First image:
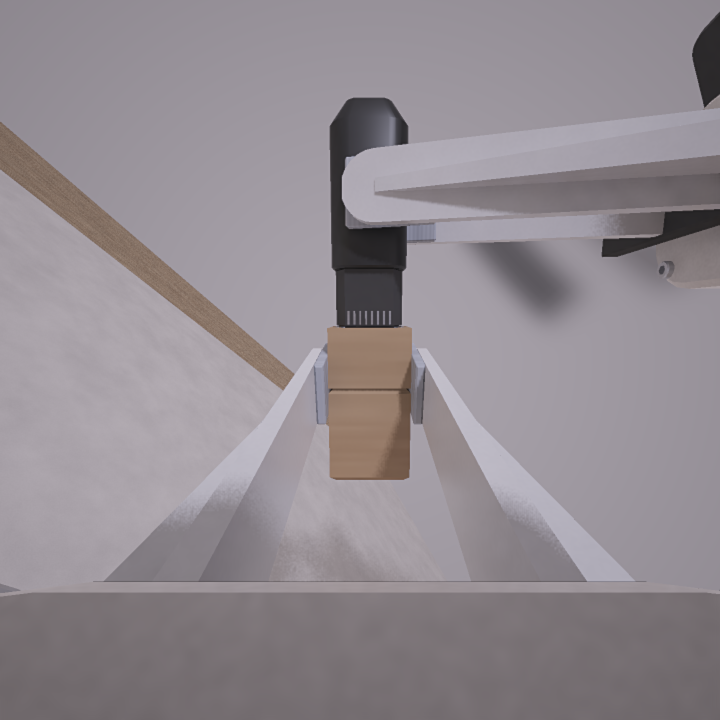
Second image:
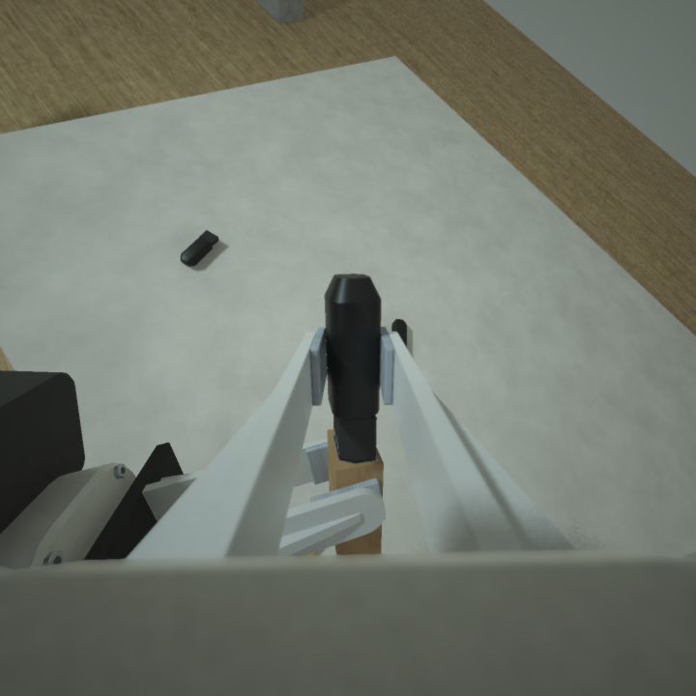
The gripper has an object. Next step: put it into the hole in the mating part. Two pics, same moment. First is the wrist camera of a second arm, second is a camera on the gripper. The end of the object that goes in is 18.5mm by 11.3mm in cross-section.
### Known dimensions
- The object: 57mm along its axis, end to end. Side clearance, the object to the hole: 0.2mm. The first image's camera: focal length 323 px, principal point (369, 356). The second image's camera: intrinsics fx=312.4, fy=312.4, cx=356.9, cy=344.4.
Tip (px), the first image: (369, 325)
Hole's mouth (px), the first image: (369, 327)
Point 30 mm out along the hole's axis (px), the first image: (369, 217)
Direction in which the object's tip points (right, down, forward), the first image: [0.00, 0.99, 0.13]
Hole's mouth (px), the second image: (353, 445)
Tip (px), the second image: (352, 443)
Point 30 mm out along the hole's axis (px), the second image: (352, 363)
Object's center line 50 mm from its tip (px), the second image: (351, 298)
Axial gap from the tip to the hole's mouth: 0.4 mm
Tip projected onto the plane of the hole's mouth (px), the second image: (352, 444)
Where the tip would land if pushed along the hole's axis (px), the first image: (369, 327)
